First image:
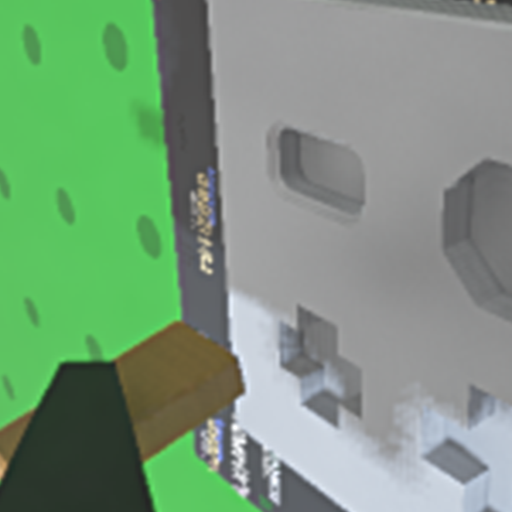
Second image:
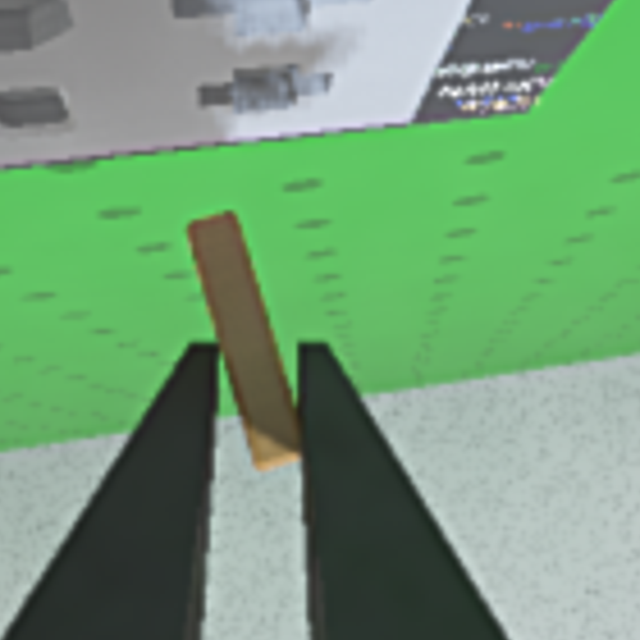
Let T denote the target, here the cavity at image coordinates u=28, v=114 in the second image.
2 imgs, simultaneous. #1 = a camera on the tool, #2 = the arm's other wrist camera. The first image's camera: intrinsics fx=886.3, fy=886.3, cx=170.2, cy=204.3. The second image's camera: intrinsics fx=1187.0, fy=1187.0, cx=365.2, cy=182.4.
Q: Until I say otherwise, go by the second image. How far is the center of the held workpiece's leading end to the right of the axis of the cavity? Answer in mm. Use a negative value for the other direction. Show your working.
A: Tip at (211, 227), cavity at (28, 114)
Gap along the axis ≈ 19.6 mm
Pushed straight in, it lands at (196, 100)
Its miss has a component of 168.7 px to the right
Scale that way ≈ 6.91 px/mm
Offset = 168.7 / 6.91 = 24.4 mm
So: 24.4
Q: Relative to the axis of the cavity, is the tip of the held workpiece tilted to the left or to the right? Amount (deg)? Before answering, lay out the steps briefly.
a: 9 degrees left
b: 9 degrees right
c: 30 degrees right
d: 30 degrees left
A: Tip at (211, 227)
30 mm back along its center line: (271, 426)
If it were straight, that would be at (236, 434)
The difference has a component of 34.9 px to the right
At about 7.17 px/mm, that's 34.9 / 7.17 = 4.9 mm
Its rear end leans asin(4.9 / 30) = 9° that way, so its tip points to the left
So: a
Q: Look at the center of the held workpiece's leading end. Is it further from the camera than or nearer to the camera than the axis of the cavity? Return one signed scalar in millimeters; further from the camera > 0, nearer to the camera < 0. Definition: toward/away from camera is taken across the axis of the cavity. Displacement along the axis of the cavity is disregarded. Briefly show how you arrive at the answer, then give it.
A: The second image: tip at (211, 227), cavity at (28, 114)
The first image: tip at (212, 353), cavity at (312, 172)
Let g be the gap along the axis, d the offset away from the second image's camera, and s the offset to the right in the second image
s ≈ 24.4 mm
In the second image it looks 18.1 mm out along the axis: 0.95 g + 0.33 d - 0.02 s = 18.1
In the first image it looks 20.7 mm across the axis (down is positive): -0.51 d + 0.86 s = 20.7
Solving: g = 19.4 mm, d = 0.6 mm
So: 0.6
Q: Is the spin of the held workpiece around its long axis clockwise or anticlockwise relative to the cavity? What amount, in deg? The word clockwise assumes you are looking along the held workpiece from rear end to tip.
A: 2 degrees anticlockwise
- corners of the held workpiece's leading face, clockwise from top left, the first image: (180, 319), (238, 355), (246, 389), (189, 351)
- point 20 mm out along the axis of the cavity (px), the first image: (205, 211)
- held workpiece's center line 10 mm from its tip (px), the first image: (160, 387)
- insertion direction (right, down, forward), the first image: [0.83, -0.29, 0.48]
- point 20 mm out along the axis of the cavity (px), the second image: (39, 248)
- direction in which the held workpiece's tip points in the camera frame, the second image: [-0.31, -0.92, 0.23]
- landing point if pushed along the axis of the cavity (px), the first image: (309, 309)
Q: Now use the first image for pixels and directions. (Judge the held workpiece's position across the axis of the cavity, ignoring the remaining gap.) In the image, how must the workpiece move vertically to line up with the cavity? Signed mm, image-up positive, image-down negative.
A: +19.5 mm
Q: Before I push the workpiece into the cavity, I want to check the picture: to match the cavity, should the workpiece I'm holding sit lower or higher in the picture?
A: higher
